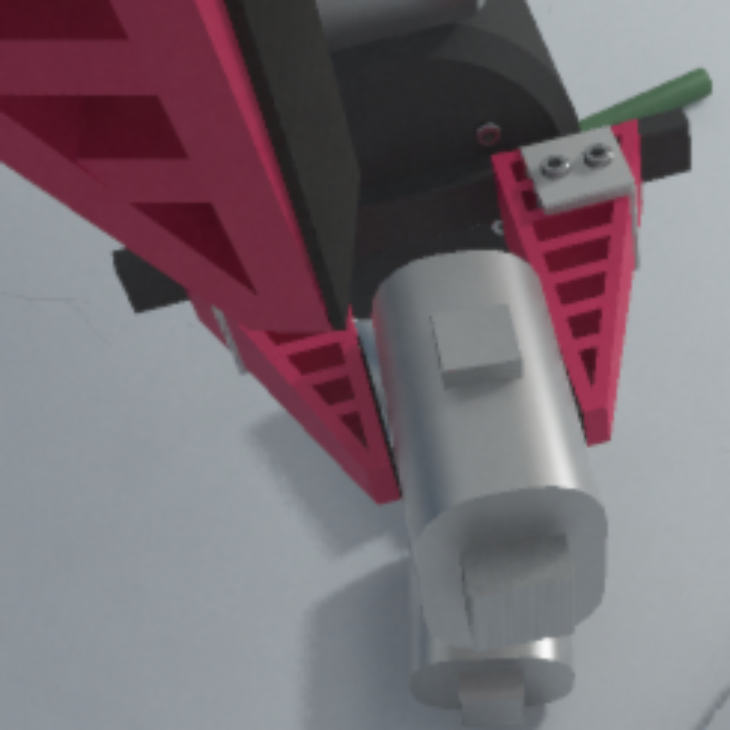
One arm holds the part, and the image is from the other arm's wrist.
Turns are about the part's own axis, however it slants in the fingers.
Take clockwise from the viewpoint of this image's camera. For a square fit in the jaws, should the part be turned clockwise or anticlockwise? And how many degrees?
anticlockwise, 5.4 deg

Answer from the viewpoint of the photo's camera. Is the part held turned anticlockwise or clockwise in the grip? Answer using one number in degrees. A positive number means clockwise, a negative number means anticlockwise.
5.4

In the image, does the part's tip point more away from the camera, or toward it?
toward

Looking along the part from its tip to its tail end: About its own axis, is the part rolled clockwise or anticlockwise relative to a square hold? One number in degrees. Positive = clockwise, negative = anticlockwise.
5.4
